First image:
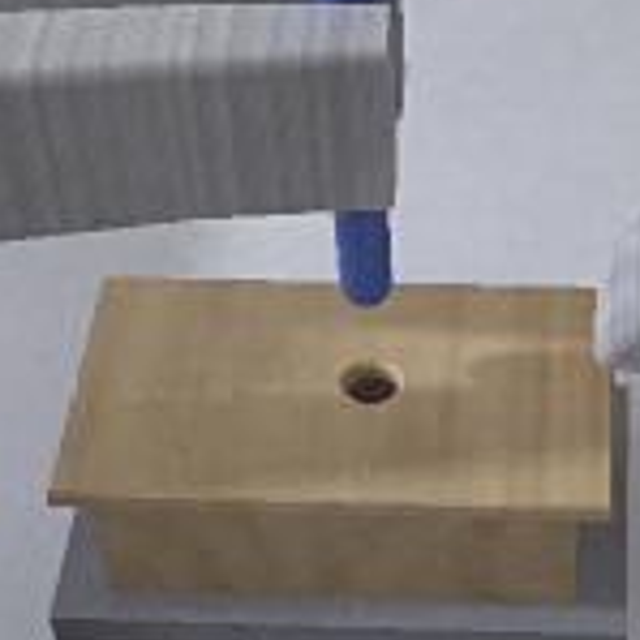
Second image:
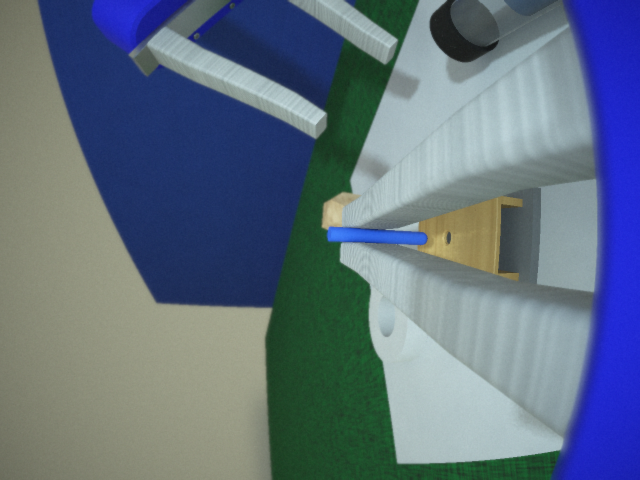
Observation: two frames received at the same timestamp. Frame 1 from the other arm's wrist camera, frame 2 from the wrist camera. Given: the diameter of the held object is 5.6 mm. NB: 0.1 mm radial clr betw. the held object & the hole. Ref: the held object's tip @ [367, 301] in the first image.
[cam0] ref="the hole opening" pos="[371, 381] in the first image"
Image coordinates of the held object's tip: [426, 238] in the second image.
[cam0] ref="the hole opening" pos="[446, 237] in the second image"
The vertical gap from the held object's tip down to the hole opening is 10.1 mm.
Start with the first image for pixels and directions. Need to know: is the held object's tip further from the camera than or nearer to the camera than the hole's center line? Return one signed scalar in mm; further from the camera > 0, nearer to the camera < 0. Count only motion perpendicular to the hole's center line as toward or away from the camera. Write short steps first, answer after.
The first image: tip at [367, 301], hole at [371, 381]
The second image: tip at [426, 238], hole at [446, 237]
Let g be the gap along the axis, d the offset away from the first image's camera, and s the offset to the right in the first image
s ≈ 0.1 mm
In the first image it looks 8.2 mm out along the axis: 0.75 g + 0.66 d = 8.2
In the second image it looks 1.0 mm across the axis (down is positive): 0.99 d + 0.13 s = 1.0
Solving: g = 10.1 mm, d = 1.0 mm
Answer: 1.0

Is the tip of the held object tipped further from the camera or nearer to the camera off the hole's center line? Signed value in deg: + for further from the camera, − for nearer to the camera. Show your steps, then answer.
Tip at [367, 301]
10 mm back along its center line: [361, 222]
If it were straight, that would be at [361, 222]
The difference has a component of 0.0 px further from the camera
At about 6.18 px/mm, that's 0.0 / 6.18 = 0.0 mm
Its back end leans asin(0.0 / 10) = 0° that way
Answer: 0

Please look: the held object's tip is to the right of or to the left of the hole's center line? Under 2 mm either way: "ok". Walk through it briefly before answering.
Tip at [367, 301], hole at [371, 381]
Gap along the axis ≈ 10.1 mm
Pushed straight in, it lands at [372, 375]
Its miss has a component of 1.0 px to the right
Scale that way ≈ 9.18 px/mm
Offset = 1.0 / 9.18 = 0.1 mm
Answer: ok

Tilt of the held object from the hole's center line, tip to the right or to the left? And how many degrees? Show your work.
Tip at [367, 301]
10 mm back along its center line: [361, 222]
If it were straight, that would be at [361, 222]
The difference has a component of 0.0 px to the right
At about 9.93 px/mm, that's 0.0 / 9.93 = 0.0 mm
Its back end leans asin(0.0 / 10) = 0° that way
Answer: 0 degrees
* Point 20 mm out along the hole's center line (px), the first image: [361, 228]
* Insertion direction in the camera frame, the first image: [0.02, 0.60, 0.80]
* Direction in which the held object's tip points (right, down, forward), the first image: [0.02, 0.60, 0.80]
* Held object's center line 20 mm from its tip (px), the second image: [383, 236]
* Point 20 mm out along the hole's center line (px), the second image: [405, 235]
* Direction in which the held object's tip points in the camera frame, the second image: [0.98, 0.04, 0.22]
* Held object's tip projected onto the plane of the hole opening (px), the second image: [446, 239]

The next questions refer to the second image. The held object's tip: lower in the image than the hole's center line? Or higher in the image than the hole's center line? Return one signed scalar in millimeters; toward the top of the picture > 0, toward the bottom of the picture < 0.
-1.0
